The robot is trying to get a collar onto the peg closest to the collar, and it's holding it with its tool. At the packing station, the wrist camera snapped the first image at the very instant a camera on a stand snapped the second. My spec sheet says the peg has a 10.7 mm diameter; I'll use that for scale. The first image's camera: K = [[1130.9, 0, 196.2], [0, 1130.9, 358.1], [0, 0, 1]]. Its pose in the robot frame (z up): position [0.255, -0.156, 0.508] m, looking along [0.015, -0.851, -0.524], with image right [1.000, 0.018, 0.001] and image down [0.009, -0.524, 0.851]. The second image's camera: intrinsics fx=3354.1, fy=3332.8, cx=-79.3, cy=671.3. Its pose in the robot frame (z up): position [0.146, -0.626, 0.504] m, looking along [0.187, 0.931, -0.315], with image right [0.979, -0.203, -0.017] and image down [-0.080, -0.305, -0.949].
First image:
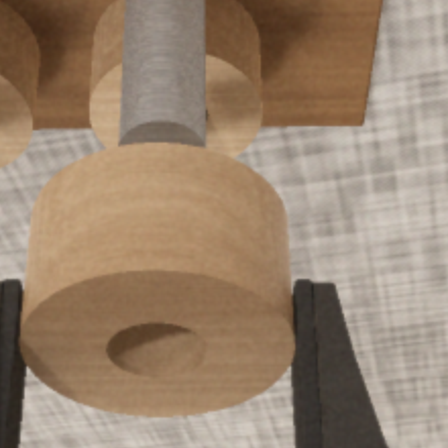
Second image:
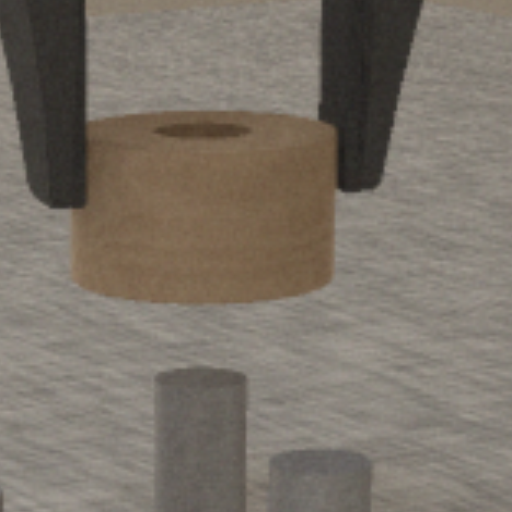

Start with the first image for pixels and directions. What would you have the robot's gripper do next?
It's lined up and straight, so slide it straight on.
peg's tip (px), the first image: (162,151)
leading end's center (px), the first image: (160,228)
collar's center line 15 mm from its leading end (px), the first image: (157,336)
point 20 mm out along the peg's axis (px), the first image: (159,284)
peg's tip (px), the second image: (200,377)
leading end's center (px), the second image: (201,277)
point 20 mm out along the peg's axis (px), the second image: (202,207)
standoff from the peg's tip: 11.8 mm
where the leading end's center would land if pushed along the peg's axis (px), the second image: (200,378)
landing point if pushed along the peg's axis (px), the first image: (161,152)
